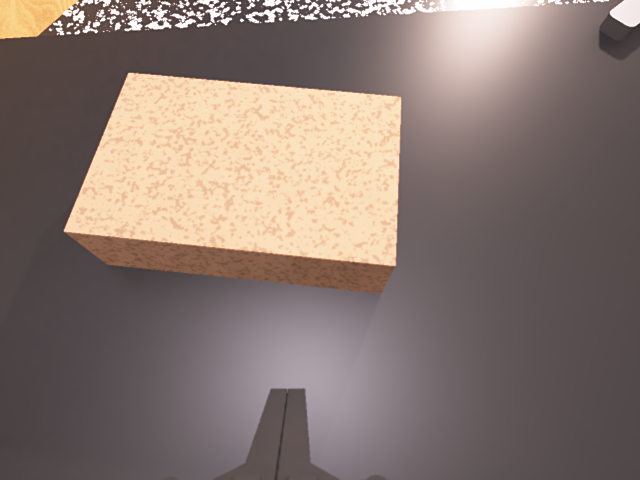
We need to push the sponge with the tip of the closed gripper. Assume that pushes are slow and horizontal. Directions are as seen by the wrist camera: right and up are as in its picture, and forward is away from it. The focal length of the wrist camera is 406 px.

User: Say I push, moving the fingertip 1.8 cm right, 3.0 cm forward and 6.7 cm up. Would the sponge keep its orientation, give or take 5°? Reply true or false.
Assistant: false

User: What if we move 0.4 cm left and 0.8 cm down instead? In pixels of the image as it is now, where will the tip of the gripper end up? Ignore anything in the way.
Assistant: (275, 435)

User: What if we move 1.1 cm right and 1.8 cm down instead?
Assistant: (325, 466)

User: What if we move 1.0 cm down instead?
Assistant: (288, 439)
